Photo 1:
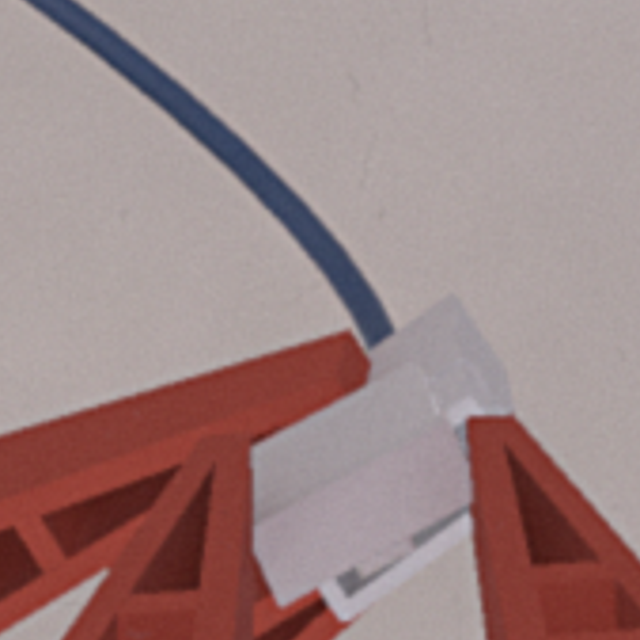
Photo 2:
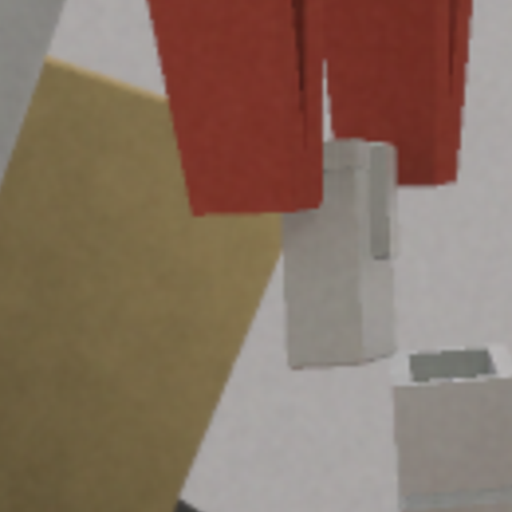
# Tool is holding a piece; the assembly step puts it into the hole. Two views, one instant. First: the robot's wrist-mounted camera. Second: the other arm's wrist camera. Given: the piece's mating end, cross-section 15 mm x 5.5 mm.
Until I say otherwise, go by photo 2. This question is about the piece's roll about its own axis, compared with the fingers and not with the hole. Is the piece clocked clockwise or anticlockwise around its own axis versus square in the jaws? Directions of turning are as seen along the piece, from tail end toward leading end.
anticlockwise

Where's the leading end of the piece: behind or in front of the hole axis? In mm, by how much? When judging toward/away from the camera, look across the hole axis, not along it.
in front, 0.6 mm

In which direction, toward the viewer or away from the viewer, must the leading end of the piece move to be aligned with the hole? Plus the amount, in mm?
away, 0.6 mm

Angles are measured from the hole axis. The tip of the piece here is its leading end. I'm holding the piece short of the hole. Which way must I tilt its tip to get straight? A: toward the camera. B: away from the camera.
B

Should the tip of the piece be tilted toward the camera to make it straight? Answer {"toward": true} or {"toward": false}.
{"toward": false}

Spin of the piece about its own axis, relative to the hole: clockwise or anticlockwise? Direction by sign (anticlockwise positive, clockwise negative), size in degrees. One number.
-9

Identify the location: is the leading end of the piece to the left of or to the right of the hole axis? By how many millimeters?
left, 7.8 mm

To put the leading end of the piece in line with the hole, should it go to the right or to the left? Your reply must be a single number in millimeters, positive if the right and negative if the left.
7.8
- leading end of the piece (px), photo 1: [346, 435]
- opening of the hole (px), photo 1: [407, 509]
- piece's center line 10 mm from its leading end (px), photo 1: [358, 484]
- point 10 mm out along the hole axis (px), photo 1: [412, 568]
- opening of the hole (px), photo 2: [451, 364]
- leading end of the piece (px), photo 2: [344, 362]
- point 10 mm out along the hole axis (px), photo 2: [442, 222]
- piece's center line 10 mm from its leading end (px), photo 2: [338, 219]
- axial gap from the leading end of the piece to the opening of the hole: 0.8 mm
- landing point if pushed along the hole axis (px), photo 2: [344, 374]
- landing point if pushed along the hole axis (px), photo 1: [345, 431]

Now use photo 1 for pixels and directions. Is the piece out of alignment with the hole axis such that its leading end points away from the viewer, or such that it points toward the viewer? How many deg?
away, 2°
